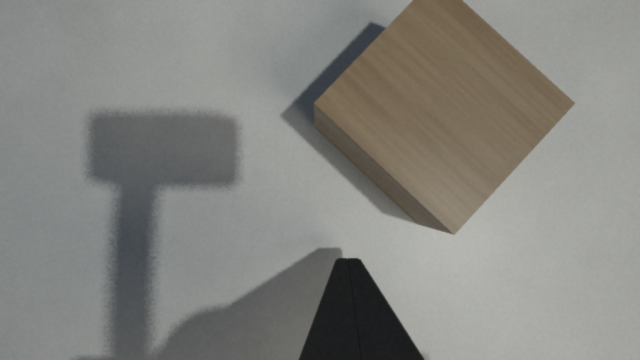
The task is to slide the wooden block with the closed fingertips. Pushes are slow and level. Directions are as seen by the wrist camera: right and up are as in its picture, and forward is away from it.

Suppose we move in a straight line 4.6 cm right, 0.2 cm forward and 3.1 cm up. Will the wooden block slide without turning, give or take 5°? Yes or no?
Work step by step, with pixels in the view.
The push goes from (347, 263) to (480, 172).
In the view, it goes mostly right.
The center of mass is at (425, 117). Projected to the push's height, it's at (419, 121).
The push's line passes below the center of mass.
Pushing right, below the center of mass, turns it counterclockwise.
Answer: No
